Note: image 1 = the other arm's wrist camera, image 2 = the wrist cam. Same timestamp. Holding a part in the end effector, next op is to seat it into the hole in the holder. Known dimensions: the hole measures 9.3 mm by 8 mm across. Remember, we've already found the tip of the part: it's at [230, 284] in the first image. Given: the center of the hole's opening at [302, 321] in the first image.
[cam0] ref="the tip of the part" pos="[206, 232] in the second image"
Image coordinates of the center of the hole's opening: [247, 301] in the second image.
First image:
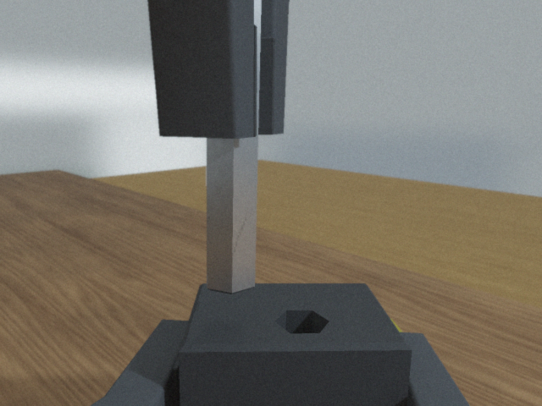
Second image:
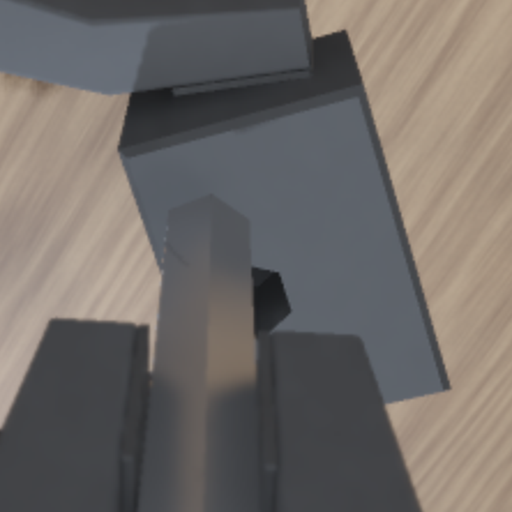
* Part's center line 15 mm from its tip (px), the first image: [231, 193]
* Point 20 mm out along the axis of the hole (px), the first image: [305, 204]
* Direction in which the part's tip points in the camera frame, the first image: [-0.03, 0.98, 0.20]
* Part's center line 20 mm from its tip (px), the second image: [202, 362]
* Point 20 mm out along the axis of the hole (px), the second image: [251, 430]
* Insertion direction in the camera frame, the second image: [0.07, -0.27, 0.96]
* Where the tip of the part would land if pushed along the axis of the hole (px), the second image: [207, 199]
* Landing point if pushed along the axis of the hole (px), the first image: [230, 323]
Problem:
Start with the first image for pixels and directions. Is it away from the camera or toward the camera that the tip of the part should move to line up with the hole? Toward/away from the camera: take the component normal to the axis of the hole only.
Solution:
Away
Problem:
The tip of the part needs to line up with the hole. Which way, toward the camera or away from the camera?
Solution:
Away
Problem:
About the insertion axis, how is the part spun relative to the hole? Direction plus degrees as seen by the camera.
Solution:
CW 23°
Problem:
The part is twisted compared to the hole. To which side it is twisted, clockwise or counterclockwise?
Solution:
Clockwise
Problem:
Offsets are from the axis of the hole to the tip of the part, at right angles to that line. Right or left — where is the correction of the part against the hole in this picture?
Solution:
Right
